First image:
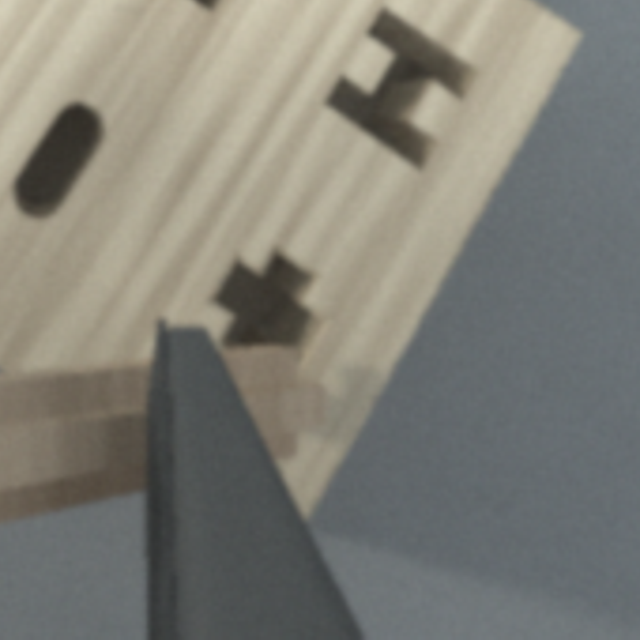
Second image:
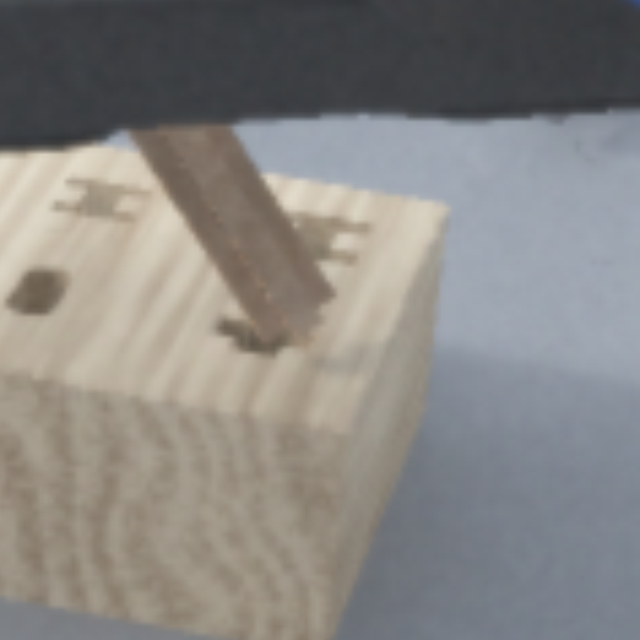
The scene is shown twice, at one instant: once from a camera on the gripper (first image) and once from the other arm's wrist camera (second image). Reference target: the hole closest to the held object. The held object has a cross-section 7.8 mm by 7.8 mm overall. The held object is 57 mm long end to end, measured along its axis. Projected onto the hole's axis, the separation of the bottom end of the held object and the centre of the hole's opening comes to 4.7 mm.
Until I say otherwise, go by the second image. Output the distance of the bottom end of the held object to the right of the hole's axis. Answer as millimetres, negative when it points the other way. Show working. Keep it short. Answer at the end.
Tip at [296, 313], hole at [265, 330]
Gap along the axis ≈ 4.7 mm
Pushed straight in, it lands at [291, 360]
Its miss has a component of 29.4 px right
Scale that way ≈ 10.95 px/mm
Offset = 29.4 / 10.95 = 2.7 mm
Answer: +2.7
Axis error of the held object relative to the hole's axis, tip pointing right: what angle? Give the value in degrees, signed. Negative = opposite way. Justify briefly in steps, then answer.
Tip at [296, 313]
20 mm back along its center line: [190, 147]
If it were straight, that would be at [316, 109]
The difference has a component of 121.7 px left
At about 11.48 px/mm, that's 121.7 / 11.48 = 10.6 mm
Its rear end leans asin(10.6 / 20) = 32° that way, so its tip points right
Answer: +32
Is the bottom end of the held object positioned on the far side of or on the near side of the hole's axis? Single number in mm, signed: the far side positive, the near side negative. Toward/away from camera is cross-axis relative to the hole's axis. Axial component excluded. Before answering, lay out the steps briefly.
Tip at [296, 313], hole at [265, 330]
Gap along the axis ≈ 4.7 mm
Pushed straight in, it lands at [291, 360]
Its miss has a component of 26.8 px to the near side
Scale that way ≈ 4.93 px/mm
Offset = 26.8 / 4.93 = 5.4 mm
Answer: -5.4
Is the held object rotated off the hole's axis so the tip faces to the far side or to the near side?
far side
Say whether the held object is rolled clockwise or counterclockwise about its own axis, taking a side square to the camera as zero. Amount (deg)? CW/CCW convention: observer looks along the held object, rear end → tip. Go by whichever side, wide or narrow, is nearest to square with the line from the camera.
Can't tell exactly from this view: probably between 21 degrees clockwise and 9 degrees counterclockwise. A closer look or another angle would help.
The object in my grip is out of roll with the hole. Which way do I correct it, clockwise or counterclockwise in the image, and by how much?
Clockwise, by 33°.
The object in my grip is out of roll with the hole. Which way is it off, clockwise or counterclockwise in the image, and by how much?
Counterclockwise, by 33°.
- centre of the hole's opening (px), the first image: [268, 311]
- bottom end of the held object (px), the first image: [281, 400]
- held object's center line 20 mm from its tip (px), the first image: [159, 420]
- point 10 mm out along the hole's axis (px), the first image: [285, 326]
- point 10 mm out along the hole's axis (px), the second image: [274, 232]
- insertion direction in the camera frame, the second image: [-0.10, 0.88, 0.47]
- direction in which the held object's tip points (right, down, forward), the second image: [0.45, 0.70, 0.55]
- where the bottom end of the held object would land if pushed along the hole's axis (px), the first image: [273, 390]
